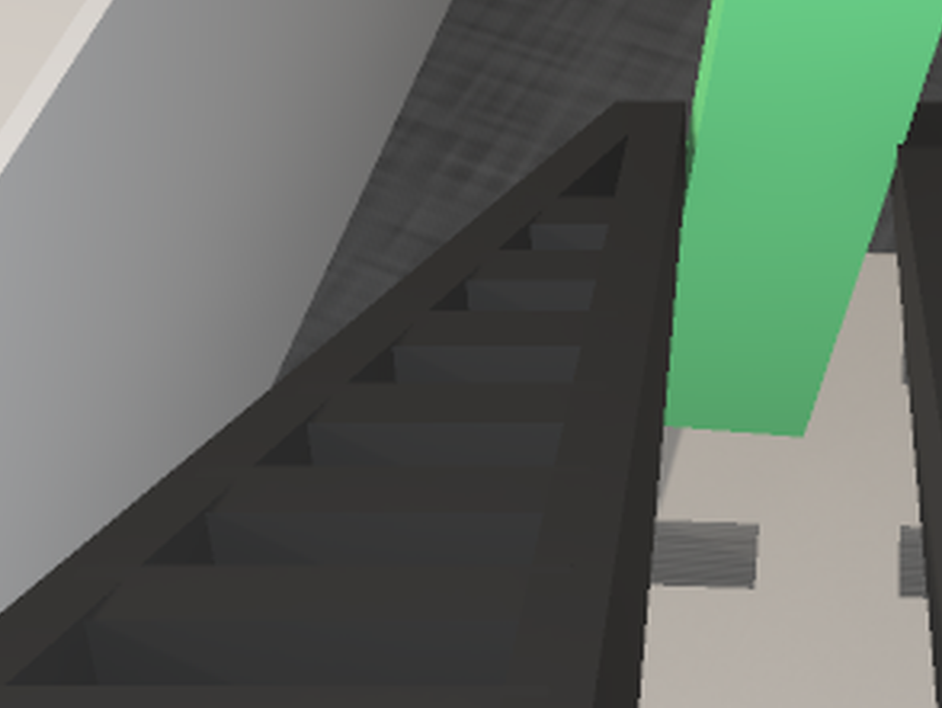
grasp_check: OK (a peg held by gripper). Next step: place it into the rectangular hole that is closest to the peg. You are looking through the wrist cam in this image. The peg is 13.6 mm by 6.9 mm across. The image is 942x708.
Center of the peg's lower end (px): [724, 395]
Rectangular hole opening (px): [687, 553]
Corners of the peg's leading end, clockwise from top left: [647, 353], [803, 367], [803, 437], [643, 424]
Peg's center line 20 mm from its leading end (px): [758, 266]
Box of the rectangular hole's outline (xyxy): [613, 518, 759, 588]
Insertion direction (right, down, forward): [0.02, 0.66, 0.75]
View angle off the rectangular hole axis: 30.0°
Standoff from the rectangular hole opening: 33.3 mm
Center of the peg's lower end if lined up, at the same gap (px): [663, 358]
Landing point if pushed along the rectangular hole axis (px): [740, 588]
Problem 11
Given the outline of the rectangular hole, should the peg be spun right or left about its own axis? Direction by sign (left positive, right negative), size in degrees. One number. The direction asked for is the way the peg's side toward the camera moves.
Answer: 2.9
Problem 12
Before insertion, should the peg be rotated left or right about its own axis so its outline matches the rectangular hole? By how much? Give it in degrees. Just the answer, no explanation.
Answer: 2.9° left
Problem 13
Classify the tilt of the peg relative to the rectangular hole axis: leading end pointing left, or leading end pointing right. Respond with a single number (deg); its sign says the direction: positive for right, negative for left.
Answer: -9.4
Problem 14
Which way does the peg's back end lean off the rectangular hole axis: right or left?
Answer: Right
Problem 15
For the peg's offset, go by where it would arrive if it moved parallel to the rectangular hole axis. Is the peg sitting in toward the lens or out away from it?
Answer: in
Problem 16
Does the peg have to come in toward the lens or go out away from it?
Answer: out
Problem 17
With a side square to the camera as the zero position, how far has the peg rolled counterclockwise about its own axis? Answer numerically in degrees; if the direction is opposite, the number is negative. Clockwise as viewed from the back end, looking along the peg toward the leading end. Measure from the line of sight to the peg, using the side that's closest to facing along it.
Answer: 11.0
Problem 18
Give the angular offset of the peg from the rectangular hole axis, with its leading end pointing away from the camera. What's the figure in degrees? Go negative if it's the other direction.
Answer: 6.1
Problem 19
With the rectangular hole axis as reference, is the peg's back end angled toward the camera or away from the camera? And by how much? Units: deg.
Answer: 6.1° toward
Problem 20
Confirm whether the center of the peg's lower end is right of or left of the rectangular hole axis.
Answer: Right
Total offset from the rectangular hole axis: 6.7 mm
